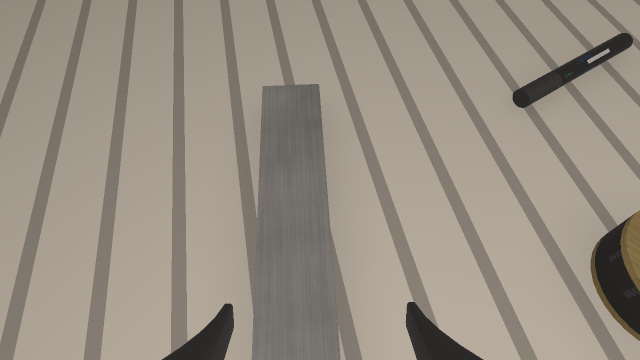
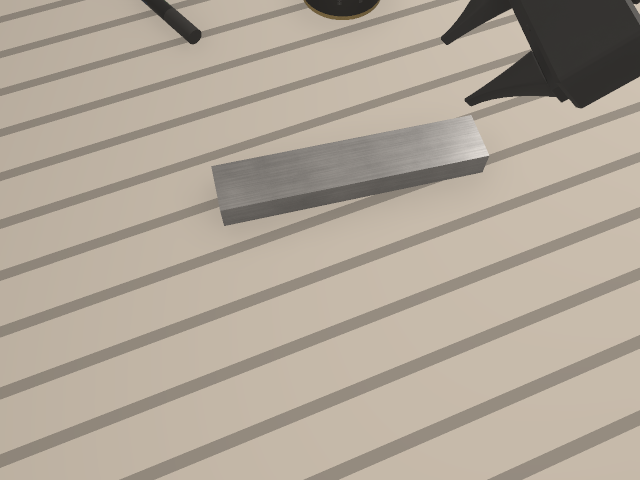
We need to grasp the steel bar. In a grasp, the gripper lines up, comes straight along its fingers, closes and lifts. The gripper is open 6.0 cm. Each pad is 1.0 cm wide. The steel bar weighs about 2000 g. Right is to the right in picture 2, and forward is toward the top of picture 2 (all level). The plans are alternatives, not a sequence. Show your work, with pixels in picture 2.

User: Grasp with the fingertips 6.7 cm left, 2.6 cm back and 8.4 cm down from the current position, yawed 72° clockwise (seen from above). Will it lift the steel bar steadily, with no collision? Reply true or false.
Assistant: Open fingertips: (330, 176) and (390, 148)
Their height above the table: 1.5 cm
Way in: a finger hits the steel bar at (406, 157).
Answer: false

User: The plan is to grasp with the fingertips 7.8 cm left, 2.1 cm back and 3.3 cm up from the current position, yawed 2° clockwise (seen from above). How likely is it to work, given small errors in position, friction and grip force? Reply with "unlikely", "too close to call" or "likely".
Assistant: Open fingertips: (349, 30) and (364, 94)
Their height above the table: 13.3 cm
Way in: clear.
Between the pads: nothing. They close 13.5 cm to the side of it.
Answer: unlikely
